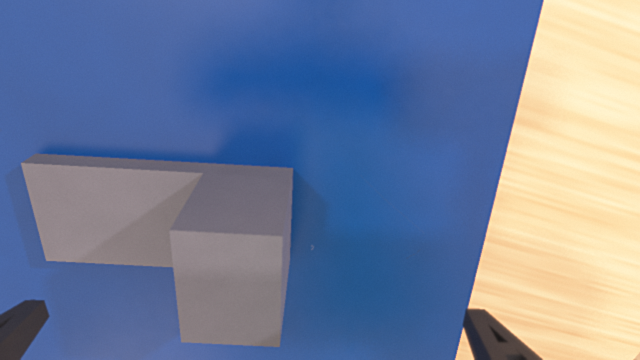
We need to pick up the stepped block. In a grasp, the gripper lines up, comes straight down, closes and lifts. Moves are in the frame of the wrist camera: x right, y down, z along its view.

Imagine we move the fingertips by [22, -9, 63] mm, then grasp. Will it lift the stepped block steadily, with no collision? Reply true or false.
false

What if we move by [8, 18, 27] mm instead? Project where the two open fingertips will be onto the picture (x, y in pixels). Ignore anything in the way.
[130, 341] and [462, 347]
